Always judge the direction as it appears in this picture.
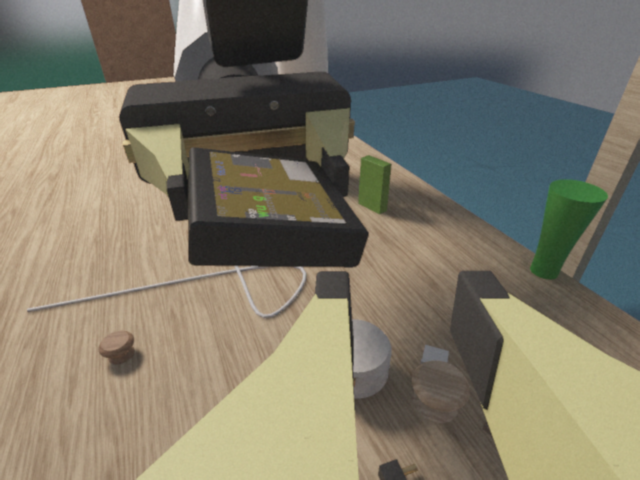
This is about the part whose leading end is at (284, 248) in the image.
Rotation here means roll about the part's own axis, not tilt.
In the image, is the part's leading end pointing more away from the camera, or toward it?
Toward

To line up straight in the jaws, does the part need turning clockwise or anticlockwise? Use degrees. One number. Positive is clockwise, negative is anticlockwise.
-13.6
